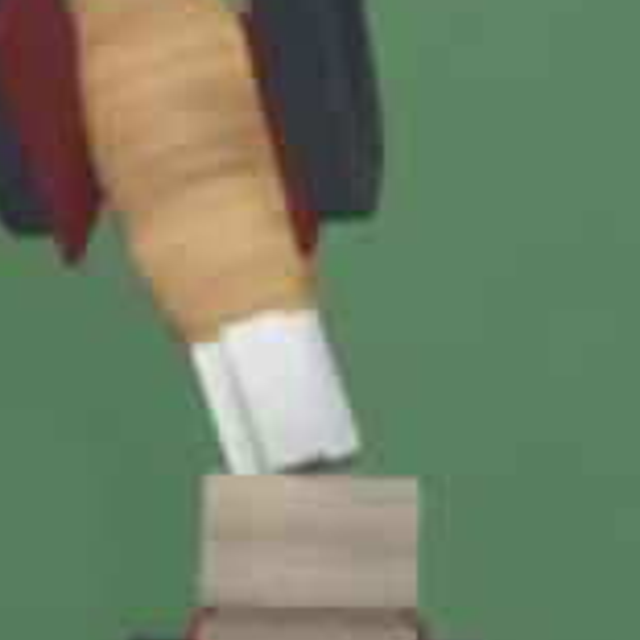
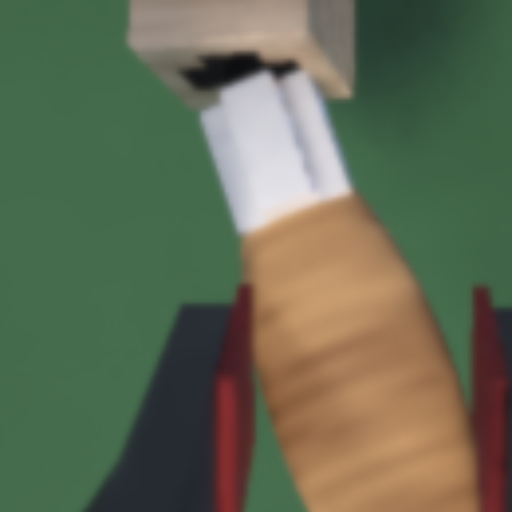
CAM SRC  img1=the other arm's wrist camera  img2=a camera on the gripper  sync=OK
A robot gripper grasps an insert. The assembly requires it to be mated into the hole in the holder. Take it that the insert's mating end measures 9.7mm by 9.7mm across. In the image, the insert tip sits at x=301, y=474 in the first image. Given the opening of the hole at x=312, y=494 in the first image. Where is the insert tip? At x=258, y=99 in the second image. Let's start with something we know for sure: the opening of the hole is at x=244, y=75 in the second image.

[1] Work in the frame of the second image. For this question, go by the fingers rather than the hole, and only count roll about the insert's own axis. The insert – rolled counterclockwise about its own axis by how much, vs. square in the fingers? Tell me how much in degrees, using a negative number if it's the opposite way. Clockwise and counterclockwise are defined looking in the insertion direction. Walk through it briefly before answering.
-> Across its leading end, its midline runs from x=209, y=120 to x=308, y=79
Square in the fingers, that would run from x=206, y=116 to x=310, y=83
So it's rolled about 13° counterclockwise
Answer: 13

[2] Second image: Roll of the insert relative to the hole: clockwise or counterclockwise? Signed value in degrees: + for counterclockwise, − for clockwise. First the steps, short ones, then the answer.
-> Across its leading end, its midline runs from x=209, y=120 to x=308, y=79
Matched to the hole, that would run from x=209, y=121 to x=308, y=78
So it's rolled about 1° clockwise
Answer: -1

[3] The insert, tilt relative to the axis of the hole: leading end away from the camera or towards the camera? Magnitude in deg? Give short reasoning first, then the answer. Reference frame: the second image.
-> If it were straight, the insert would be seen about 70° from end-on
It's seen about 65° from end-on
Its back end leans 70 - 65 = 5° towards the camera, so its leading end points away from the camera
Answer: Away, 5°

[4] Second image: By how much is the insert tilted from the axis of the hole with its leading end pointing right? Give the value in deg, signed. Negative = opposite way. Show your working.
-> Leading end at x=258, y=99
30 mm back along its center line: x=375, y=430
If it were straight, that would be at x=247, y=456
The difference has a component of 126.2 px right
At about 12.77 px/mm, that's 126.2 / 12.77 = 9.9 mm
Its back end leans asin(9.9 / 30) = 19° that way, so its leading end points left
Answer: -19
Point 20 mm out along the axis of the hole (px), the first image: x=319, y=236
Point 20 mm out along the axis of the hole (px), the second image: x=236, y=307
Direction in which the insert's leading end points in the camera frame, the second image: [-0.32, -0.87, 0.38]
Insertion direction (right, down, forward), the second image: [0.02, -0.94, 0.33]
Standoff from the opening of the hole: 1.7 mm
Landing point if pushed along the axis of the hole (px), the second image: x=259, y=80
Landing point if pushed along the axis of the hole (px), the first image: x=300, y=497

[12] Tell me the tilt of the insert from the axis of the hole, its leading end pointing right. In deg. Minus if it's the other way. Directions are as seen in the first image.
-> 20

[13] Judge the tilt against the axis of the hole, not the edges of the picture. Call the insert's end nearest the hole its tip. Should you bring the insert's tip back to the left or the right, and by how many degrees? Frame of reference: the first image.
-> The left, 20°
